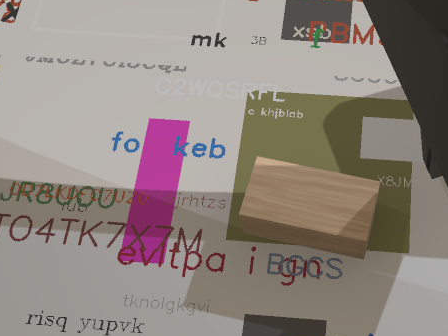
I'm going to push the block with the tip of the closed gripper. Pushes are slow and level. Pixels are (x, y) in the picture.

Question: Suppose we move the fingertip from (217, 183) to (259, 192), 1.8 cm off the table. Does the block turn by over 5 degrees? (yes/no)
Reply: no
